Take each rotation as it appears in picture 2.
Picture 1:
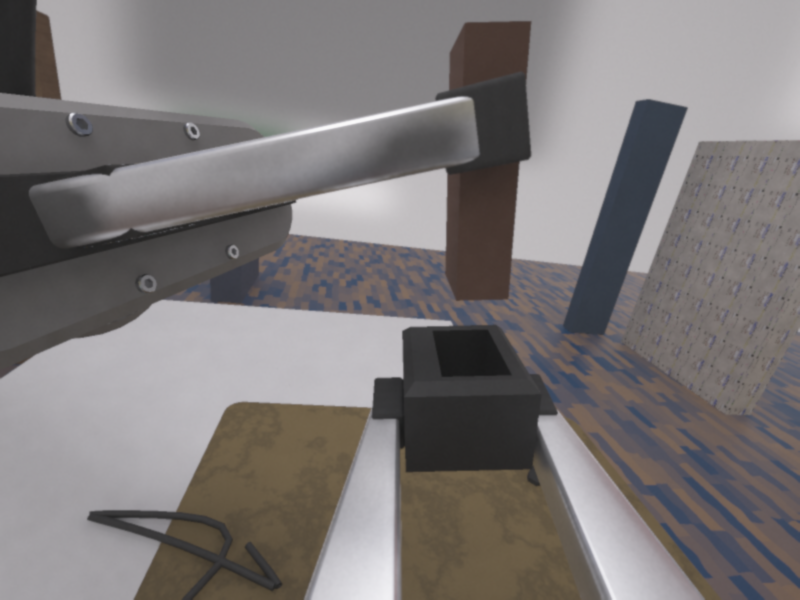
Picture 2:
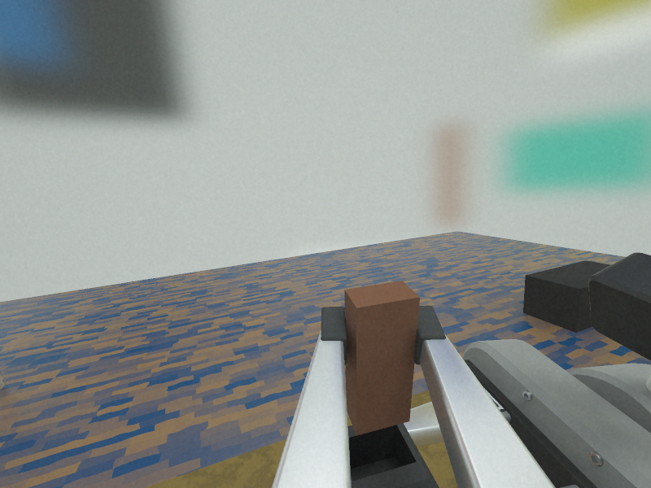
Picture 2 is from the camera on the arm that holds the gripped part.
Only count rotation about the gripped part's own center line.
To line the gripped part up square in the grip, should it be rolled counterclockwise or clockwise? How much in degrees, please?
Clockwise, 15°
